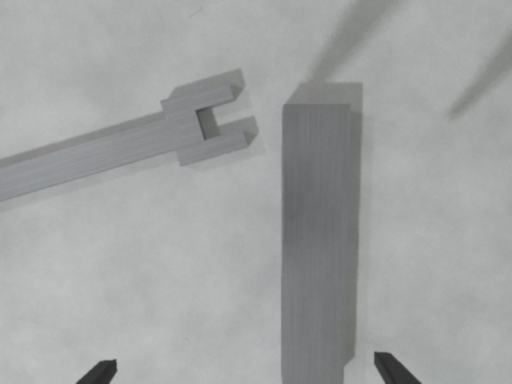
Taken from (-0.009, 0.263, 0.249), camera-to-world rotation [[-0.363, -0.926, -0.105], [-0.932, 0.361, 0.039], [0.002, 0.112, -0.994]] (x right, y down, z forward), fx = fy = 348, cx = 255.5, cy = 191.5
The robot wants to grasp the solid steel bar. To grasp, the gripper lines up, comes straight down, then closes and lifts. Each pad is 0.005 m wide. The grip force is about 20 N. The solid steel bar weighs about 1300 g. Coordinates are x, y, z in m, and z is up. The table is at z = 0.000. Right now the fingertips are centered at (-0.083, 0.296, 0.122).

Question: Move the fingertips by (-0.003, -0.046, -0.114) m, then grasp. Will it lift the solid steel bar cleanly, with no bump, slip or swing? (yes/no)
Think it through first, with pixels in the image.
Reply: Open fingertips: (241, 248) and (382, 244)
Their height above the table: 0.008 m
Way in: clear.
The fingers overlap it by 0.012 m from their tips.
Width at the pads: 0.042 m
Once gripped, the pads press on it head-on.
Weight: about 1300 g
Center of mass: (312, 250), 0.002 m horizontally from the middle of where it's gripped
The pads can hold that.
Answer: yes

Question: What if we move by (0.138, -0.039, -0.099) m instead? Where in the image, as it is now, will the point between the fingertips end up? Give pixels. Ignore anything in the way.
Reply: (227, 53)

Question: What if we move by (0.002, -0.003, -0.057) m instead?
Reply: (252, 293)
